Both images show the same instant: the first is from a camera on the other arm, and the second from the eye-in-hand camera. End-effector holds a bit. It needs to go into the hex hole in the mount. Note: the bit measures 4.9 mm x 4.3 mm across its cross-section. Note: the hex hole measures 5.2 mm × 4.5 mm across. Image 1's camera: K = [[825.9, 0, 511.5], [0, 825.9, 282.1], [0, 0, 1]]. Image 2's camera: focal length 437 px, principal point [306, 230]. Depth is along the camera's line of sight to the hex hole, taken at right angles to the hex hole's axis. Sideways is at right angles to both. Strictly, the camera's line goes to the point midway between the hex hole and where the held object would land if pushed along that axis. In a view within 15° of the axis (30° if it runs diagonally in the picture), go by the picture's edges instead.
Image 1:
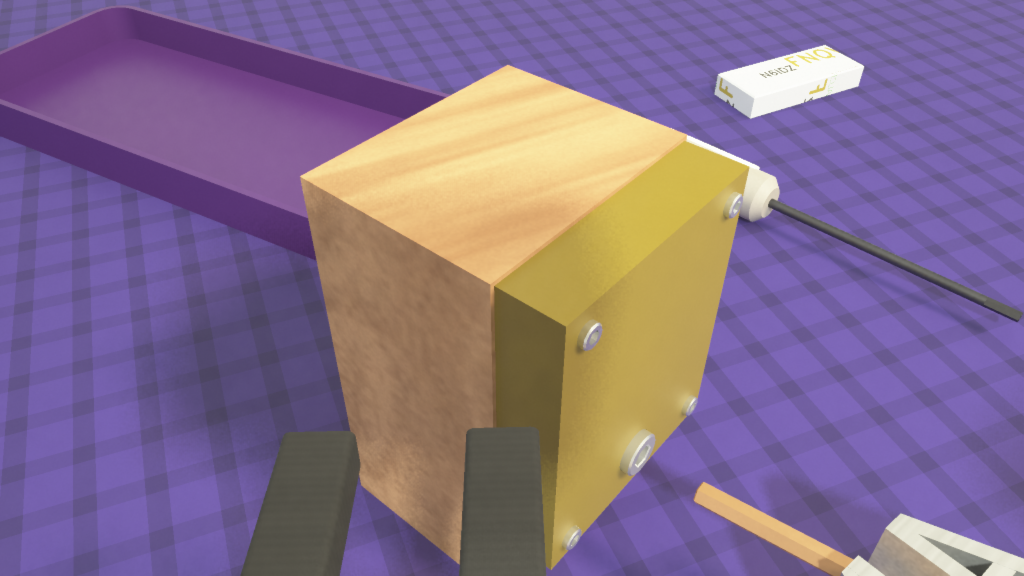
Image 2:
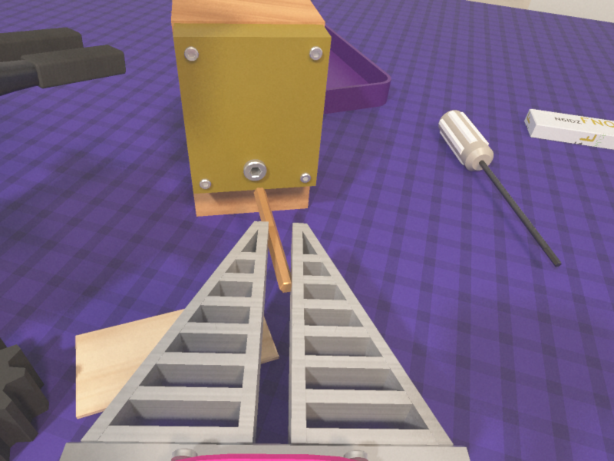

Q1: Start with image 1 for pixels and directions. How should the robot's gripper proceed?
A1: Tilt the bit's rear end 4° down in the image and 3° farther from the camera, pivoting on its tip. Move the bit 1 mm closer to the camera. Then guide it straight in.
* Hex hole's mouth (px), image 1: [643, 455]
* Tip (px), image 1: [698, 492]
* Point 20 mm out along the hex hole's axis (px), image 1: [729, 509]
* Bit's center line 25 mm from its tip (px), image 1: [820, 556]
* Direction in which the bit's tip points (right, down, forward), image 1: [-0.78, -0.34, 0.52]
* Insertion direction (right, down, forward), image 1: [-0.76, -0.42, 0.49]
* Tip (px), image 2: [259, 191]
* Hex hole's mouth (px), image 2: [255, 172]
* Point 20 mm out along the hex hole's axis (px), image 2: [261, 200]
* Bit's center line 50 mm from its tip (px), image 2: [283, 274]
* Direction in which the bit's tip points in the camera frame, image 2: [-0.24, -0.60, 0.76]
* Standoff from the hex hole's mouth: 13 mm
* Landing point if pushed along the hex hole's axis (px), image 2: [255, 173]
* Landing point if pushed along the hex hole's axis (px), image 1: [643, 457]
